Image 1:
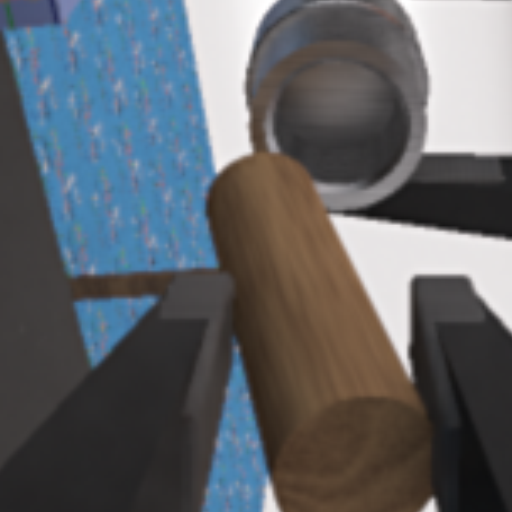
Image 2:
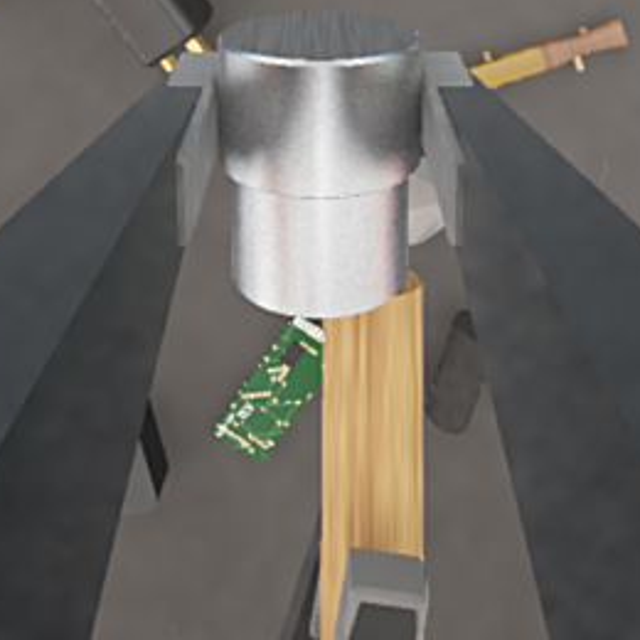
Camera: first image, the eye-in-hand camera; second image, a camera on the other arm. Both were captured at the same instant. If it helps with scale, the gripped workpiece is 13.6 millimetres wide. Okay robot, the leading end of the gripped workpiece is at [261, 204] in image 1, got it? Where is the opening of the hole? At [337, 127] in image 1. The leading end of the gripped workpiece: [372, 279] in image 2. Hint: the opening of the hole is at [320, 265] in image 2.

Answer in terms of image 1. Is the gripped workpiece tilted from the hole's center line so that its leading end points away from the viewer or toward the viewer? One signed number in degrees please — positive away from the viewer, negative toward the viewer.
1
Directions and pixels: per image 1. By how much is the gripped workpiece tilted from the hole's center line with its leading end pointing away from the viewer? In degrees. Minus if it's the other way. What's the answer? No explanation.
1
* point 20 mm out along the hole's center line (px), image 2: [320, 413]
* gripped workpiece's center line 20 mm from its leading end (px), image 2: [372, 432]
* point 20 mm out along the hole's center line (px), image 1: [339, 191]
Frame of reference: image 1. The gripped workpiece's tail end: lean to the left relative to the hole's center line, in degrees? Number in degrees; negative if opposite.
-11
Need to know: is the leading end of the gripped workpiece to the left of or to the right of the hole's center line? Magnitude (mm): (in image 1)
9 mm left
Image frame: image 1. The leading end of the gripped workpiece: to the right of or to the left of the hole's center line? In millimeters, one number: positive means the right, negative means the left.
-9
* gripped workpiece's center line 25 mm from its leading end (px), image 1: [297, 304]
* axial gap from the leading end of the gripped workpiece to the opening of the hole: 7 mm
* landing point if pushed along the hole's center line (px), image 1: [264, 181]
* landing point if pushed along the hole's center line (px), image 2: [372, 230]
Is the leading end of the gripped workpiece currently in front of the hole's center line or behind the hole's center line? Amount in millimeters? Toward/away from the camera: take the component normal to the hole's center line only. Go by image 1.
8 mm behind
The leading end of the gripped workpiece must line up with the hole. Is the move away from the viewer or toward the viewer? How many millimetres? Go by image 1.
8 mm toward
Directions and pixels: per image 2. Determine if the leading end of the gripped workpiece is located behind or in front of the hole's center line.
behind
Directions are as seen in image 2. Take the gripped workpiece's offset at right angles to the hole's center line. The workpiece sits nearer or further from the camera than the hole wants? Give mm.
Further, 9 mm.
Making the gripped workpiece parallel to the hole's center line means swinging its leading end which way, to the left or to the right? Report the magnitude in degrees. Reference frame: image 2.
0°
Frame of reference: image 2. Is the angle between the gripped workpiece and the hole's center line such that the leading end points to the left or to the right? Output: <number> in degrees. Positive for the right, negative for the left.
0
